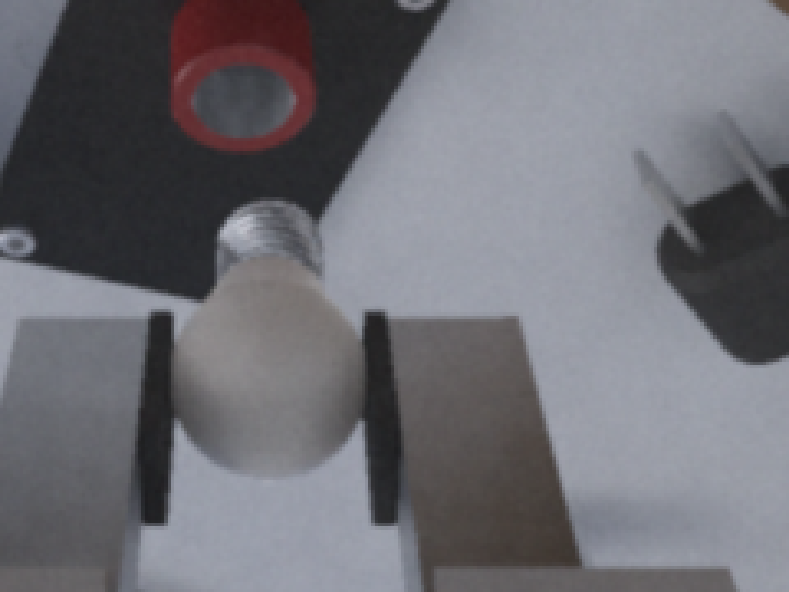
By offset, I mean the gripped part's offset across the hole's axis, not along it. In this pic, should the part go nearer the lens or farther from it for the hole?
Farther
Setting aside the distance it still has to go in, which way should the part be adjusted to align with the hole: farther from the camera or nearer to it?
Farther
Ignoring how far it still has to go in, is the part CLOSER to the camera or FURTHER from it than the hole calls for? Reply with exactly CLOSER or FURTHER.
CLOSER
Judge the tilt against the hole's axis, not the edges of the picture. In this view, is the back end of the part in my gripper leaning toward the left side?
Yes
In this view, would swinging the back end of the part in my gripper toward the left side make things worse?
Yes
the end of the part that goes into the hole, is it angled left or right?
right
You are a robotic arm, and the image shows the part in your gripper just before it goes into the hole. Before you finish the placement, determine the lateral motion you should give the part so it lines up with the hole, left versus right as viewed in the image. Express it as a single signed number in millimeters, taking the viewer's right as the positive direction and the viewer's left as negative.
-3 mm
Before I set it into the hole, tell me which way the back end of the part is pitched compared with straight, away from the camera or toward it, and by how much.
Toward the camera by 15.7°
